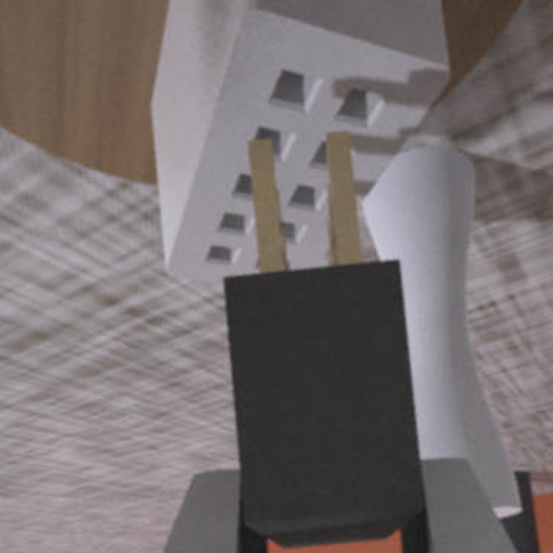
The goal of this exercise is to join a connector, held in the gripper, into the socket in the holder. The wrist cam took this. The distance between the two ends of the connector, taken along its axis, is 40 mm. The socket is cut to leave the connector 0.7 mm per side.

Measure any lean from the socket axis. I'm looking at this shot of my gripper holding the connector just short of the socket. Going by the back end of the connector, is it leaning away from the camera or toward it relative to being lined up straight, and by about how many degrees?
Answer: Away from the camera, 2°
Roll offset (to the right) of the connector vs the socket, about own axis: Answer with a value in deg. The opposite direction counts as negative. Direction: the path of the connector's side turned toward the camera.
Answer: -25
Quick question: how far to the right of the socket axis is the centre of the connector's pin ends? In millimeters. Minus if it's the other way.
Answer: 3
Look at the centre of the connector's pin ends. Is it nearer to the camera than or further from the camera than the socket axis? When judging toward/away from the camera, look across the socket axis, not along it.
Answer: Nearer
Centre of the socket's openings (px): x=280, y=193
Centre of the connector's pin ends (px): x=306, y=231
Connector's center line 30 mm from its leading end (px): x=328, y=459
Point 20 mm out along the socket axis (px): x=295, y=336
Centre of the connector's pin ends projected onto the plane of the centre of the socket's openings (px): x=300, y=178
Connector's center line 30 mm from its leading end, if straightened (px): x=331, y=457
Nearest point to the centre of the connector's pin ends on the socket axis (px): x=286, y=245
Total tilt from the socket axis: 2 deg
